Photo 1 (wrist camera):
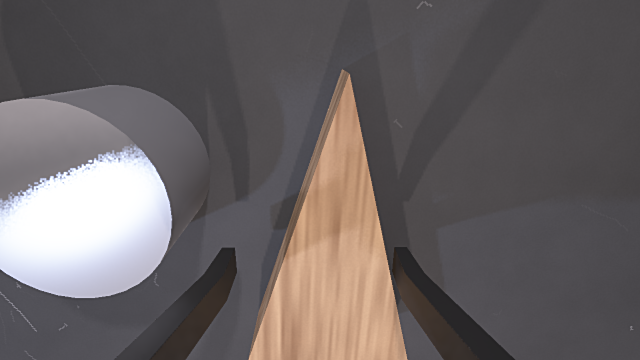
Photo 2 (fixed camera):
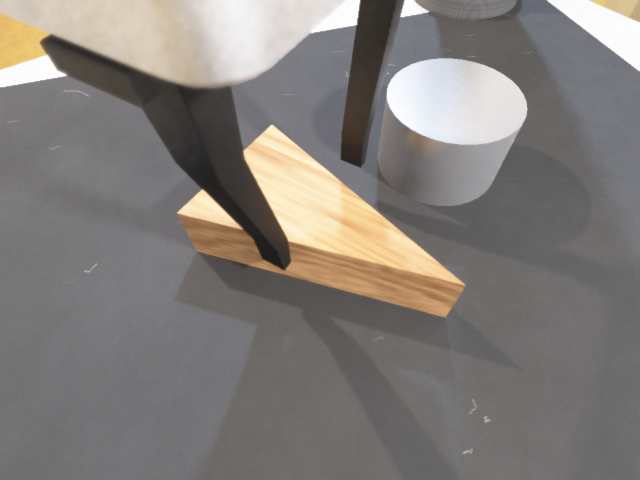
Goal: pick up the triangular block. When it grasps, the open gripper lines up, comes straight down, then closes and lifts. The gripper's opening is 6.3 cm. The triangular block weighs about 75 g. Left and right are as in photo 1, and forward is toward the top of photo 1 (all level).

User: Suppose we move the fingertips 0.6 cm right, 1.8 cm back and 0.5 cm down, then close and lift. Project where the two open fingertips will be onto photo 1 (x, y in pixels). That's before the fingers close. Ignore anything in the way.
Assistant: [256, 289] and [402, 288]

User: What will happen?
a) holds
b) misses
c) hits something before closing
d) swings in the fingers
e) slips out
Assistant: a
